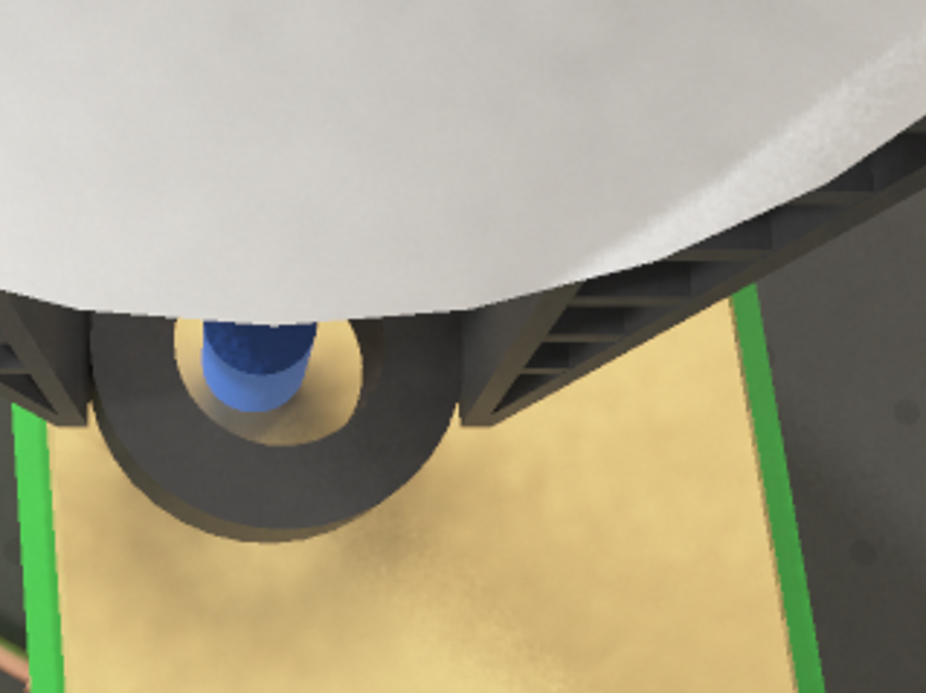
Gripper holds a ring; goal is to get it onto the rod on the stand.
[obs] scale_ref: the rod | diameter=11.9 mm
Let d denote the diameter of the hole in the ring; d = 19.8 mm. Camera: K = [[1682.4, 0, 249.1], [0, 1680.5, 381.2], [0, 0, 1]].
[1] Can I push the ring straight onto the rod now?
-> No. Swing the ring's top 4.9° to the left, pivoting on its lower end. Shift the ring 6 mm toward the top of the picture. Then slide it straight on.

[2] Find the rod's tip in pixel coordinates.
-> (260, 319)

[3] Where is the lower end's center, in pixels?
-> (264, 367)

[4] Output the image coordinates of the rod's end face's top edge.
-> (260, 264)

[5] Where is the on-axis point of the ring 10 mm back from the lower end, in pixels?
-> (278, 344)

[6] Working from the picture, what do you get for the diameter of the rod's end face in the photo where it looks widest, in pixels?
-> 115

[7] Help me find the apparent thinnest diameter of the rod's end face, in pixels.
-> 110

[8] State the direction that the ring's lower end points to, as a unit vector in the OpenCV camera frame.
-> [-0.12, 0.21, 0.97]

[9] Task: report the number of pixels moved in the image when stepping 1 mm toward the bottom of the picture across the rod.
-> 9.3

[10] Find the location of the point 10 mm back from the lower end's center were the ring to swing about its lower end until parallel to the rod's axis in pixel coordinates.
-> (269, 342)

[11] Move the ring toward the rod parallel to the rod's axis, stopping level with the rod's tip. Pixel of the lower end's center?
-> (262, 377)
